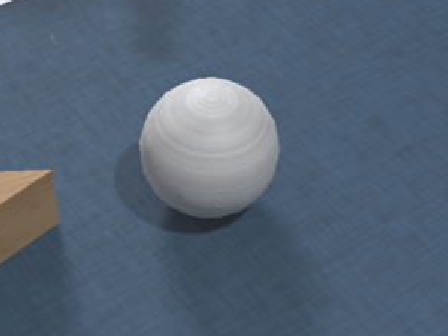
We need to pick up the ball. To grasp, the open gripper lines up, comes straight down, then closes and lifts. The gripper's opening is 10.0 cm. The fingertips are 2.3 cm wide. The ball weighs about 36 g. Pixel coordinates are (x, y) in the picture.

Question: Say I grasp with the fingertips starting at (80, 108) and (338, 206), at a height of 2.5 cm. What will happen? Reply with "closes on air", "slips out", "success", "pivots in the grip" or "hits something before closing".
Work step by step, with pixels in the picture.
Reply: Way in: clear.
The fingers overlap it by 2.3 cm from their tips.
Width at the pads: 4.8 cm
Once gripped, the pads press on it about 10° from head-on.
Weight: about 36 g
Center of mass: (209, 148), 0.5 cm horizontally from the middle of where it's gripped
The pads can hold that.
Answer: success
